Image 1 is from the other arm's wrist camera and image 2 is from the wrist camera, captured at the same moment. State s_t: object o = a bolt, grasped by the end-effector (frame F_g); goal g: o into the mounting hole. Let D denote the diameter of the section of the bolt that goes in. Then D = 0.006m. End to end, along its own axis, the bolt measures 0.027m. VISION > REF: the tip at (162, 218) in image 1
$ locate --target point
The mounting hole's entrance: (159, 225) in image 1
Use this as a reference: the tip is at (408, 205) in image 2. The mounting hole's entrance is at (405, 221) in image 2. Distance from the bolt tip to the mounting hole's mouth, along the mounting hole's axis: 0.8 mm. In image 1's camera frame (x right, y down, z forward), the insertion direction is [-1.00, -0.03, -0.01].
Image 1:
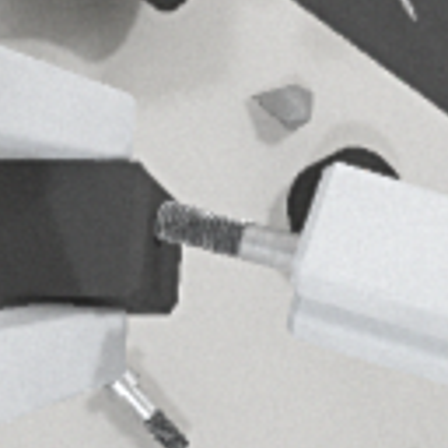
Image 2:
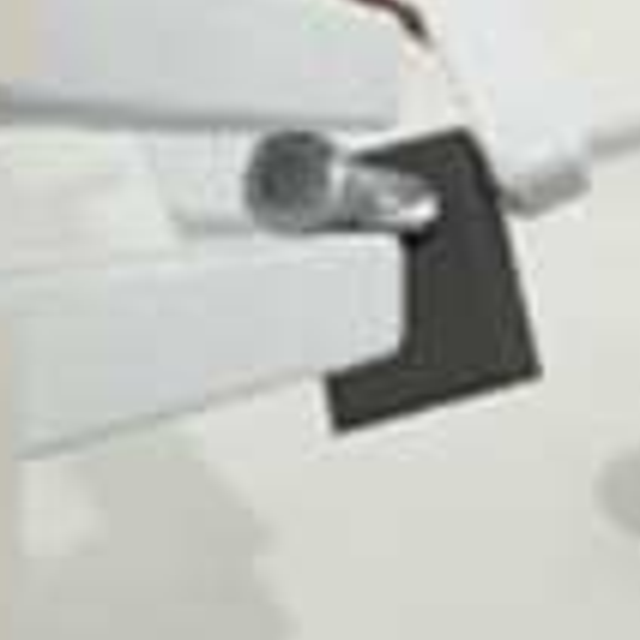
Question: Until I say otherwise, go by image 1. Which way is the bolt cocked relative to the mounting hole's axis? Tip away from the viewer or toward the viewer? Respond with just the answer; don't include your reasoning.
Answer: away
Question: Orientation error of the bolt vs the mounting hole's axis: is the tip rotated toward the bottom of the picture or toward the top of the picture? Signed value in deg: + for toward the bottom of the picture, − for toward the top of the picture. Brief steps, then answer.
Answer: Tip at (162, 218)
20 mm back along its center line: (288, 252)
If it were straight, that would be at (294, 222)
The difference has a component of 29.9 px toward the bottom of the picture
At about 6.77 px/mm, that's 29.9 / 6.77 = 4.4 mm
Its rear end leans asin(4.4 / 20) = 13° that way, so its tip points toward the top of the picture
=> -13
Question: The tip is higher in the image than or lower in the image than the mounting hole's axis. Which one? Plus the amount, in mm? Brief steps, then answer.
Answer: Tip at (162, 218), mounting hole at (159, 225)
Gap along the axis ≈ 0.8 mm
Pushed straight in, it lands at (157, 218)
Its miss has a component of 6.9 px toward the top of the picture
Scale that way ≈ 6.69 px/mm
Offset = 6.9 / 6.69 = 1.0 mm
=> higher, 1.0 mm
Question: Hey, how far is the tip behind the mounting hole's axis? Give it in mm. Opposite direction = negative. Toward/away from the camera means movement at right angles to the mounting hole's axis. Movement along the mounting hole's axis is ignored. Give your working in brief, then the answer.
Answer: Tip at (162, 218), mounting hole at (159, 225)
Gap along the axis ≈ 0.8 mm
Pushed straight in, it lands at (157, 218)
Its miss has a component of 2.0 px toward the viewer
Scale that way ≈ 1.61 px/mm
Offset = 2.0 / 1.61 = 1.2 mm
=> -1.2
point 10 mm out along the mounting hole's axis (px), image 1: (224, 227)
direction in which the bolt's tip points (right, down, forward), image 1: [-0.97, -0.23, 0.11]
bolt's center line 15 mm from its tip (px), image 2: (345, 193)
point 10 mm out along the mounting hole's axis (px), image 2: (389, 212)
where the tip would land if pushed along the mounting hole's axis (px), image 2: (410, 206)
